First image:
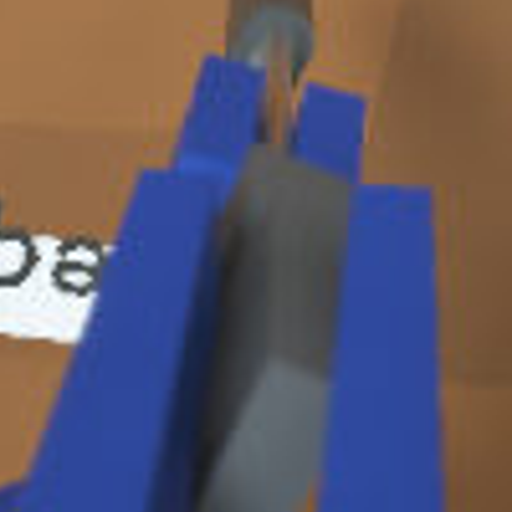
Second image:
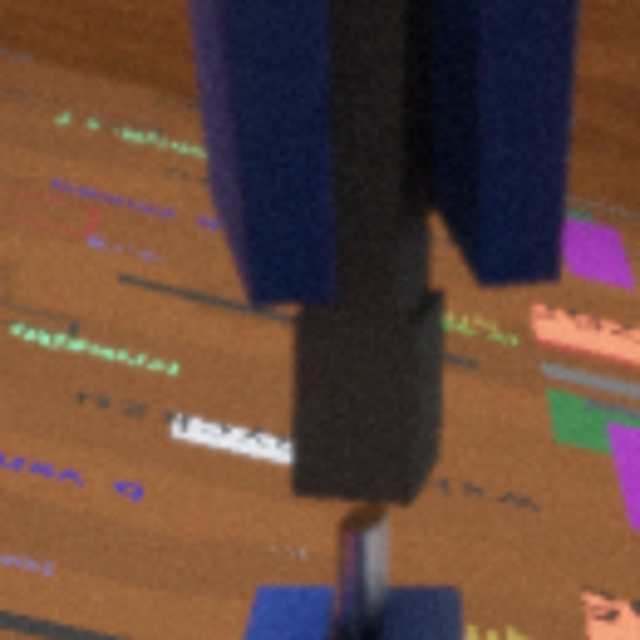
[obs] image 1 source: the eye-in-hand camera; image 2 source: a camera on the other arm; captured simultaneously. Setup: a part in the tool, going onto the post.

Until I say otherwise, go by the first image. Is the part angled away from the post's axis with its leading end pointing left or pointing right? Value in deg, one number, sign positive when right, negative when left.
0
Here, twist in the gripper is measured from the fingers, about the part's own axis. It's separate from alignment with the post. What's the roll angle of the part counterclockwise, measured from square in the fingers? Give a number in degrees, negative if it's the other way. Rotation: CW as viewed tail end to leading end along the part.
-21
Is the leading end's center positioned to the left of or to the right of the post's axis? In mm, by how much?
Right, 0.5 mm
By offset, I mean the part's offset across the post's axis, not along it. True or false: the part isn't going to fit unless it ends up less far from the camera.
False
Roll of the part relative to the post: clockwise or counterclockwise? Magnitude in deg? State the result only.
Counterclockwise, 3°
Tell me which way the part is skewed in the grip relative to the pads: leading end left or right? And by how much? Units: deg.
Left, 4°
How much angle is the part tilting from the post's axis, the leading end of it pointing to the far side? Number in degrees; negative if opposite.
0
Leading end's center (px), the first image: [273, 226]
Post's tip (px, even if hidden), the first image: [266, 230]
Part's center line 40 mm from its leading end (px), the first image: [271, 460]
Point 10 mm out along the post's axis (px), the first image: [265, 278]
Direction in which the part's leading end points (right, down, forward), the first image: [-0.06, -0.38, 0.92]
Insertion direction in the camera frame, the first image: [-0.06, -0.38, 0.92]
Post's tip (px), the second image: [363, 518]
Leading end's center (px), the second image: [368, 477]
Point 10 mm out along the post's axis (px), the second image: [366, 373]
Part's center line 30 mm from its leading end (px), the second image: [377, 15]
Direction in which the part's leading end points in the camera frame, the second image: [-0.04, 0.91, 0.40]
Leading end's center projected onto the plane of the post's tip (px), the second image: [367, 512]
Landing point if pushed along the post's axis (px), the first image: [273, 215]
